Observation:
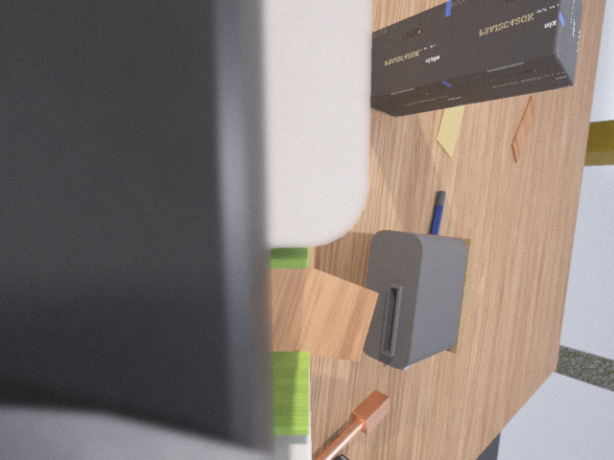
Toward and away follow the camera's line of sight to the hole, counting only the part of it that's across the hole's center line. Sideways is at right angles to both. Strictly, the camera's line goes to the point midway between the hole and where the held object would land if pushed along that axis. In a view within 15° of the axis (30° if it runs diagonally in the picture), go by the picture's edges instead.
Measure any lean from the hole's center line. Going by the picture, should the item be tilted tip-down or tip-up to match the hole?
tip-up
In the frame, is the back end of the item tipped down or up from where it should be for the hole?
up
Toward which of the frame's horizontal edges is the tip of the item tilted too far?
Toward the bottom edge
